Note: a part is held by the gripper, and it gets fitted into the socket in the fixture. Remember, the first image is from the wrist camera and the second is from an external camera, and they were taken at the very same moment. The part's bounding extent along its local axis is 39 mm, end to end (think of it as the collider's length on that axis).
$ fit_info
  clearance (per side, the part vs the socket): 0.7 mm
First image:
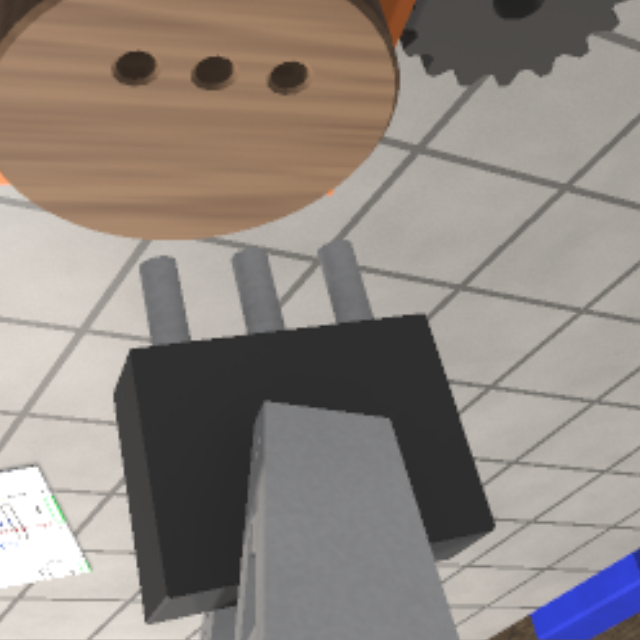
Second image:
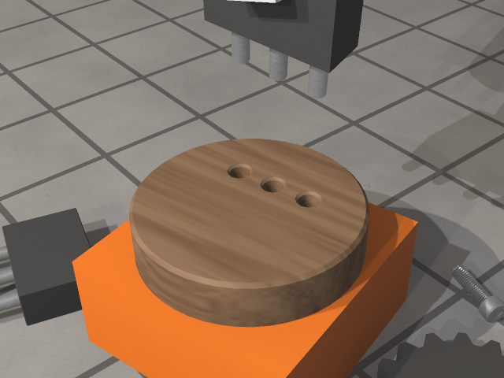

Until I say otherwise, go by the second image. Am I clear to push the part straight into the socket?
Not yet. Tilt the part's back end 10.1° further from the camera, pivoting on its leading end. Move the part 1.1 mm to the left and 1.0 mm nearer to the camera. Then push it straight in.
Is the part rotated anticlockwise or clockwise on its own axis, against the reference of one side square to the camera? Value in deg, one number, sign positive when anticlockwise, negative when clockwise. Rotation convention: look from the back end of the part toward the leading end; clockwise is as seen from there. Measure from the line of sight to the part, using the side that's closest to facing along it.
-33.3
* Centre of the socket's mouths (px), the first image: (215, 73)
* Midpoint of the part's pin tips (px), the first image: (248, 256)
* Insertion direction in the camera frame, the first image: [-0.16, -0.70, 0.69]
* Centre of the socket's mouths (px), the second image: (273, 184)
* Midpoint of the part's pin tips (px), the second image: (278, 75)
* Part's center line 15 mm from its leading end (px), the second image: (279, 26)
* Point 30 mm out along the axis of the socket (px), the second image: (273, 92)
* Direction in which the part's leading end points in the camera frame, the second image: [0.00, 0.68, 0.73]
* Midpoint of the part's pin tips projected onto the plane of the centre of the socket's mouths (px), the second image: (277, 182)
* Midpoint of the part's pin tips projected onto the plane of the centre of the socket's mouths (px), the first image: (219, 67)
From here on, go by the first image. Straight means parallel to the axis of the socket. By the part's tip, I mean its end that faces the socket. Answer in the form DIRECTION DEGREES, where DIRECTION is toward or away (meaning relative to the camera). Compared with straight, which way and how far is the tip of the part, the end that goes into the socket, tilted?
toward 9.3
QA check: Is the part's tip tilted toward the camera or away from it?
The tip is tilted 9.3° toward the camera.
